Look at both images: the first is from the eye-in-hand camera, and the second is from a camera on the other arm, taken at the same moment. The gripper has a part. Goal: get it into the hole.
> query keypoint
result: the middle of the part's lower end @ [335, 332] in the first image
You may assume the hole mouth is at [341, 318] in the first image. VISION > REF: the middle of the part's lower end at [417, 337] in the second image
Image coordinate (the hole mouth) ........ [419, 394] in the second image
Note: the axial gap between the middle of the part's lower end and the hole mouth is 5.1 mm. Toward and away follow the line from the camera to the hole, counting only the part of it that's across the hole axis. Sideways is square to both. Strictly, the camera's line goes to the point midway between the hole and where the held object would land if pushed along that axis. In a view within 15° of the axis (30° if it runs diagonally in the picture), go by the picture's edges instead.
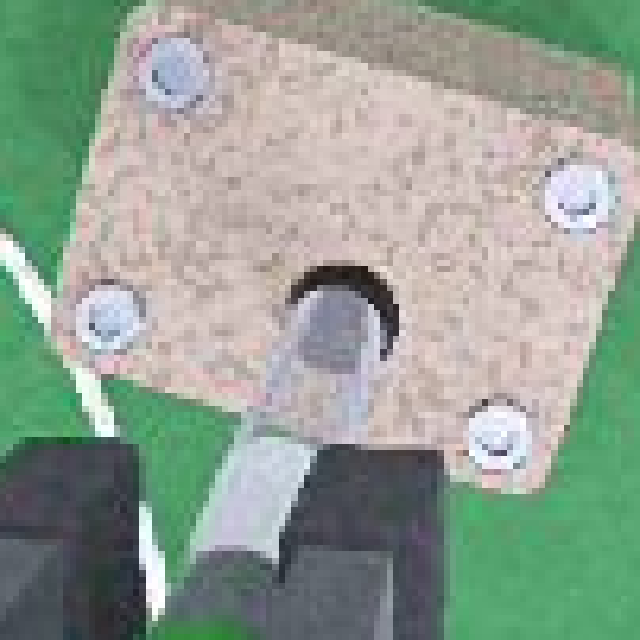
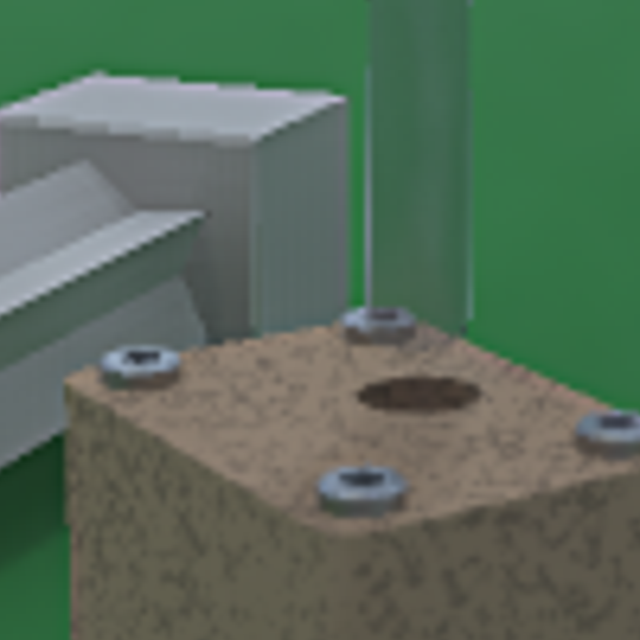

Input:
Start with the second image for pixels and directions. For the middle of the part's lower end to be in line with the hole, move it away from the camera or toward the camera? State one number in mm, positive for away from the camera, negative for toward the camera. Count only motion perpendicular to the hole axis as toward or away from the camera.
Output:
0.2

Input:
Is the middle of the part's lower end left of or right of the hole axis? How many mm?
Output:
0.2 mm left

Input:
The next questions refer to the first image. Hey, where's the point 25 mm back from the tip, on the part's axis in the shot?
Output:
[301, 426]

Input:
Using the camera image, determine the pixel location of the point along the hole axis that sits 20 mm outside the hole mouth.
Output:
[316, 388]

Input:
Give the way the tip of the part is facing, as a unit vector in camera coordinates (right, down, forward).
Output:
[0.00, -0.37, 0.93]

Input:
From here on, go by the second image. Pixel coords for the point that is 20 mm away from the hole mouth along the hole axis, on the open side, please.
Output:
[420, 166]

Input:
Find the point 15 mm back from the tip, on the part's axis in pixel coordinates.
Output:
[418, 165]

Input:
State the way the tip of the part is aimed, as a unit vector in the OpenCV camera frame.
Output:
[-0.04, 0.98, 0.21]

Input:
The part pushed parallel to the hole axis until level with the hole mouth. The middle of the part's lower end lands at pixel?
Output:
[417, 395]

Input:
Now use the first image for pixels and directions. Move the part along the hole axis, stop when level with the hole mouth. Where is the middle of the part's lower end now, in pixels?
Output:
[341, 315]

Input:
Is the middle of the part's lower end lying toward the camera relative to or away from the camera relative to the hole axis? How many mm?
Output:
0.3 mm toward
